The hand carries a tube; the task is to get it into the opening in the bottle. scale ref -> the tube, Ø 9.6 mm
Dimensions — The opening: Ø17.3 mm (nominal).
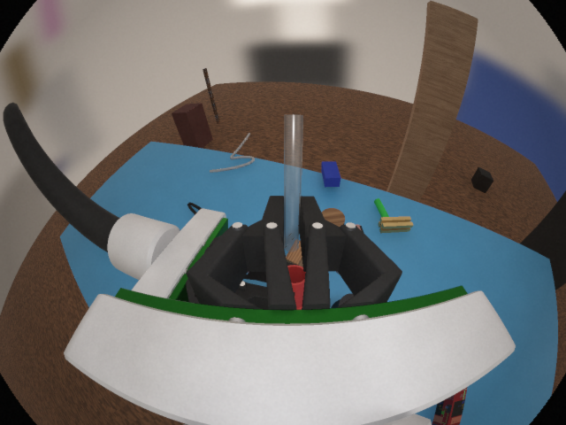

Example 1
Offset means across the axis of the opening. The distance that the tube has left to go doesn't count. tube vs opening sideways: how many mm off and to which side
3 mm, left
